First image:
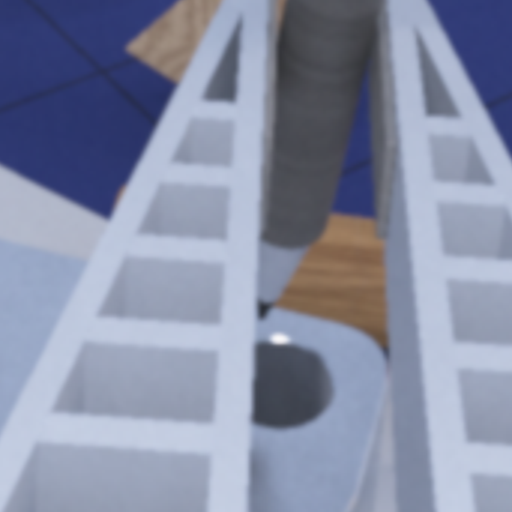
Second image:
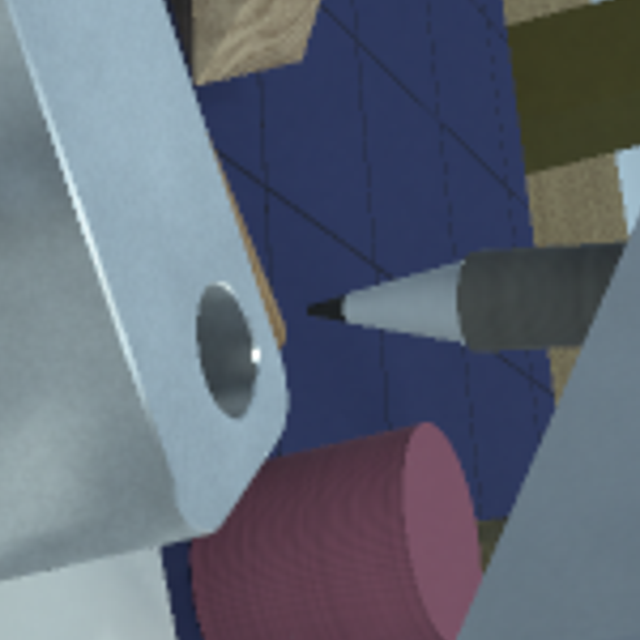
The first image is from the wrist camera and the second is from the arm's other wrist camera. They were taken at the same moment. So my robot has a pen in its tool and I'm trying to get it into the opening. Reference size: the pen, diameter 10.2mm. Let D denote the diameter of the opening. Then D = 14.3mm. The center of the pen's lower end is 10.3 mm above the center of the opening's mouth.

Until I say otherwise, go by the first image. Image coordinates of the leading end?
(261, 316)
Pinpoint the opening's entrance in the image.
(276, 381)
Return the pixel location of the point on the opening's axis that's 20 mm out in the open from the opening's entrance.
(286, 255)
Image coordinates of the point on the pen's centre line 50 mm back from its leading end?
(329, 18)
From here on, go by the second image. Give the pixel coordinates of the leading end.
(308, 310)
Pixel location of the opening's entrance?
(228, 350)
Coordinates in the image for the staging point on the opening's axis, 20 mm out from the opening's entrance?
(402, 308)
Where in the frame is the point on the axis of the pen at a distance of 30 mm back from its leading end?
(576, 295)
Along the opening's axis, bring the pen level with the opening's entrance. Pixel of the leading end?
(219, 332)
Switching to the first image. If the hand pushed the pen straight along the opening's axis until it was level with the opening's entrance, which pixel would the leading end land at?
(256, 381)
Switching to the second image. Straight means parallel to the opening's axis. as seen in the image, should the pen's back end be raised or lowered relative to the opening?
it should be raised.
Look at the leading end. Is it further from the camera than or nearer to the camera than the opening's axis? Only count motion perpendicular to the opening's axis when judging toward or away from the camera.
nearer
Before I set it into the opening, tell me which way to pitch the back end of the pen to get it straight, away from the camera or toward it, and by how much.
Away from the camera by 5°
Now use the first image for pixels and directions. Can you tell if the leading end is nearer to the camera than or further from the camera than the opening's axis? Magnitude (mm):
nearer, 0.2 mm
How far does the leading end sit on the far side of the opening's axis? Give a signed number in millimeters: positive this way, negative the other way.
-0.2
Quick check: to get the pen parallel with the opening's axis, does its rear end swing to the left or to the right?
left
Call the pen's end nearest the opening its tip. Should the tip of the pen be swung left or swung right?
It should be swung right.
